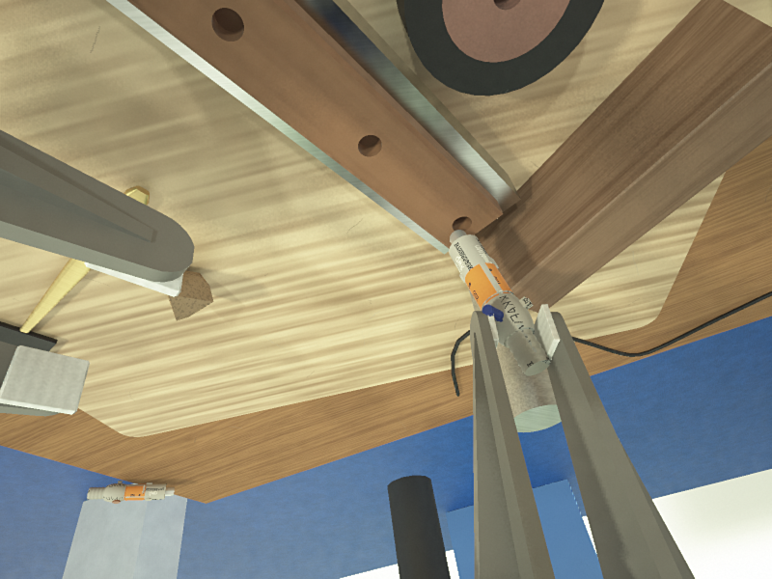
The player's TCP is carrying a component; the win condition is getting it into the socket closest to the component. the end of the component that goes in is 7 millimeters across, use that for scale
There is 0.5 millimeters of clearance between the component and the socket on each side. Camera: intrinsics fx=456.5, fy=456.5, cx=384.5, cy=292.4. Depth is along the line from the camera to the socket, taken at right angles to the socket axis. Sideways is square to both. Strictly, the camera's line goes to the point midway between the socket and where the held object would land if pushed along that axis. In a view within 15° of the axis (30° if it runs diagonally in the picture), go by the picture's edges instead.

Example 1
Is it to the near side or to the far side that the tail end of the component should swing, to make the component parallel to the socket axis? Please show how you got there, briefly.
If it were straight, the component would be seen about 45° from end-on
It's seen about 50° from end-on
Its tail end leans 50 - 45 = 5° to the far side, so its leading end points to the near side
=> Near side

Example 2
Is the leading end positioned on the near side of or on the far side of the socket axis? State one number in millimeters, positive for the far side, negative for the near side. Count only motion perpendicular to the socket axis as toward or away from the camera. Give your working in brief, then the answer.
Leading end at (456, 235), socket at (461, 224)
Gap along the axis ≈ 0.7 mm
Pushed straight in, it lands at (456, 234)
Its miss has a component of 7.4 px to the far side
Scale that way ≈ 1.78 px/mm
Offset = 7.4 / 1.78 = 4.2 mm
=> +4.2

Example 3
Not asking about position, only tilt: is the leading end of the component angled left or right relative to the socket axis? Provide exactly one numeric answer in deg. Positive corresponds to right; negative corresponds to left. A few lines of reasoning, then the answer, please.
Leading end at (456, 235)
50 mm back along its center line: (516, 332)
If it were straight, that would be at (492, 336)
The difference has a component of 23.6 px right
At about 3.07 px/mm, that's 23.6 / 3.07 = 7.7 mm
Its tail end leans asin(7.7 / 50) = 9° that way, so its leading end points left
=> -9
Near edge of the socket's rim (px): (459, 217)
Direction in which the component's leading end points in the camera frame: [-0.30, -0.73, 0.61]
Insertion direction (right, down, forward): [-0.14, -0.75, 0.64]
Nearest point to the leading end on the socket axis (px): (462, 225)
